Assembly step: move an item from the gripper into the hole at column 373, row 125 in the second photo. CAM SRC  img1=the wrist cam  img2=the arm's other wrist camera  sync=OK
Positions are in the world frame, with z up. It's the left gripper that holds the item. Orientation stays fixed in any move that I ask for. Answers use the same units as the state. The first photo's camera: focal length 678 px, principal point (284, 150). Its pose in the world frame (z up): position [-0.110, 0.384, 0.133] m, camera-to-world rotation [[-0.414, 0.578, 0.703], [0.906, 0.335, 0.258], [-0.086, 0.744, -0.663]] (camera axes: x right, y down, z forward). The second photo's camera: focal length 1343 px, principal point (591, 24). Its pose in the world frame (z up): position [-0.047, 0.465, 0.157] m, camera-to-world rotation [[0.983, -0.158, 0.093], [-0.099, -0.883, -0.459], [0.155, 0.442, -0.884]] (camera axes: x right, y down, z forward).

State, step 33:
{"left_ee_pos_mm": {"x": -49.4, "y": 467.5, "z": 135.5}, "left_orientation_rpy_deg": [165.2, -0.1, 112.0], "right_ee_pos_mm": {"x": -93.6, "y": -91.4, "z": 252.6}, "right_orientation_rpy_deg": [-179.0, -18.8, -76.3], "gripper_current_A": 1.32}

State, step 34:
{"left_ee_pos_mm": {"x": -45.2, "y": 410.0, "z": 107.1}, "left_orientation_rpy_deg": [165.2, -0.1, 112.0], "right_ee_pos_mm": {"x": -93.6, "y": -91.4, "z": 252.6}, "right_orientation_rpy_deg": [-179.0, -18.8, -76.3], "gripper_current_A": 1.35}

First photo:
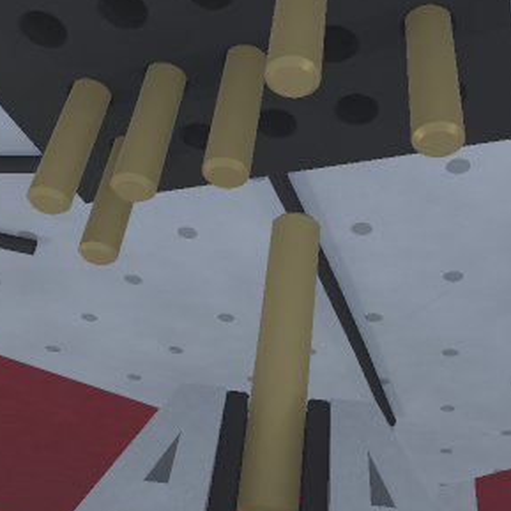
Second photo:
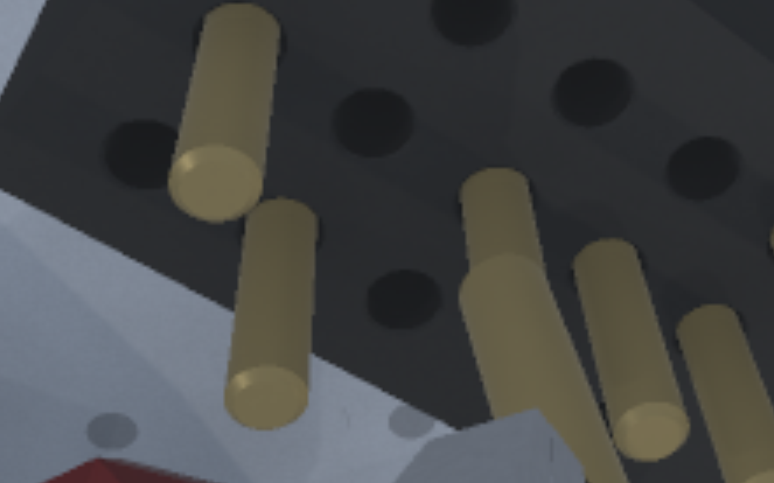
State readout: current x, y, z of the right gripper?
{"x": -93.6, "y": -91.4, "z": 252.6}
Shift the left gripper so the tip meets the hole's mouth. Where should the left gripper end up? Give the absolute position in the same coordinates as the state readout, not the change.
{"x": -53.5, "y": 409.7, "z": 82.8}
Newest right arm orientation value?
[-179.0, -18.8, -76.3]
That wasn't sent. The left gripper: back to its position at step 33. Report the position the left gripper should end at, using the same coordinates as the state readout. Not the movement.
{"x": -49.4, "y": 467.5, "z": 135.5}
